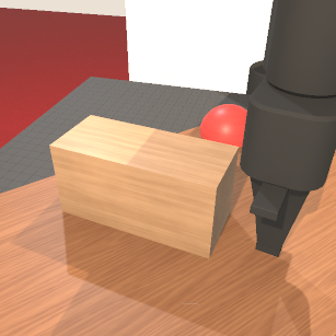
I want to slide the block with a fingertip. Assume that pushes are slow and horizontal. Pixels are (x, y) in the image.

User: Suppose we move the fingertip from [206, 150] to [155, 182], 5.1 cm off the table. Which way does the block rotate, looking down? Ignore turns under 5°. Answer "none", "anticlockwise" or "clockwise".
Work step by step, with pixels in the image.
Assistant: In the image, it goes mostly left.
The center of mass is at [145, 181]. Projected to the push's height, it's at [144, 167].
The push's line passes below the center of mass.
Pushing left, below the center of mass, turns it clockwise.
Answer: clockwise
